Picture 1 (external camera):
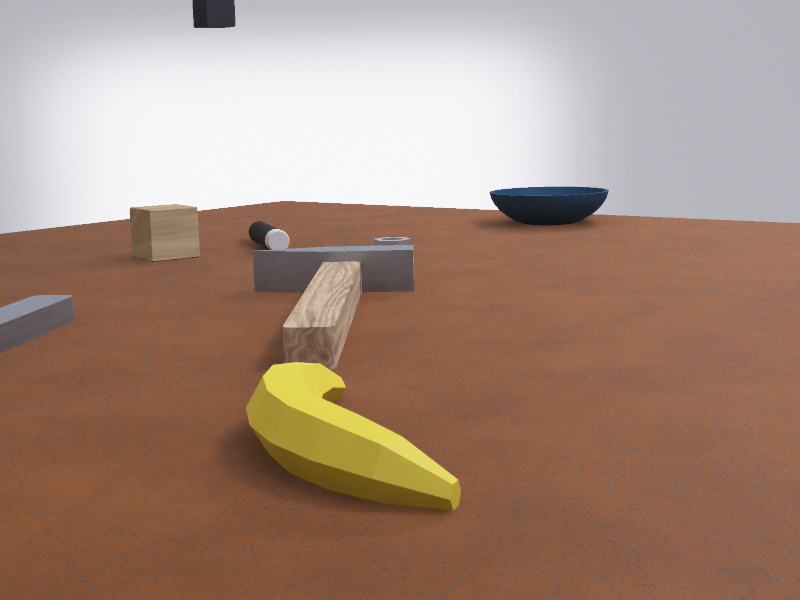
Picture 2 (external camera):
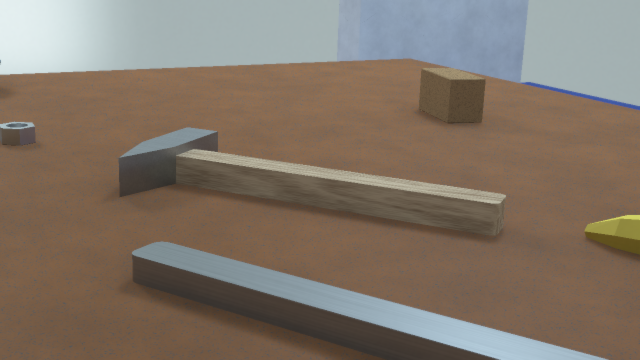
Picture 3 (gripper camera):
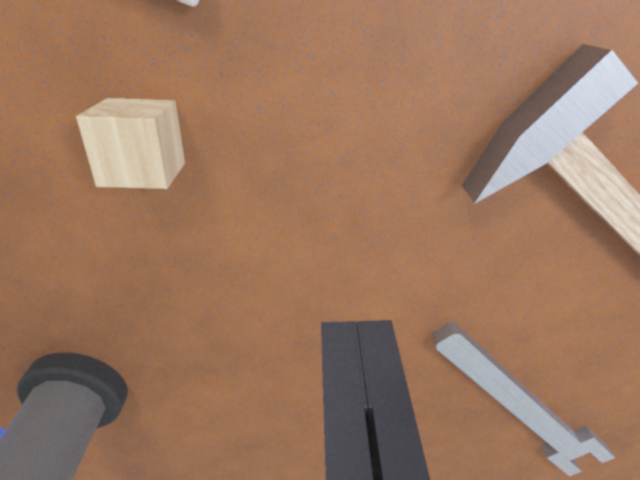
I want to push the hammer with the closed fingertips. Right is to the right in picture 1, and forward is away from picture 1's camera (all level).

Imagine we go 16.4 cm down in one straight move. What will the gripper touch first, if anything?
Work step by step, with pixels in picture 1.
Path of the gripper's tip: [214, 27] to [225, 259]
Height above the table: 17.3 cm to 0.9 cm
Nothing is in the way.
Answer: Nothing
